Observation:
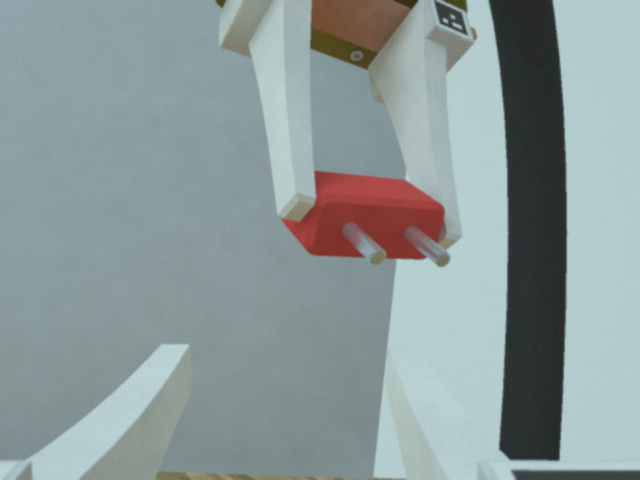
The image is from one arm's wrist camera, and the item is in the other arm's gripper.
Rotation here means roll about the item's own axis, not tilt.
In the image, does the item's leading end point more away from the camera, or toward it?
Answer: toward
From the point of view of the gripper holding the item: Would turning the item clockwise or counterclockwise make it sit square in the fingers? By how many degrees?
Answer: counterclockwise, 9°
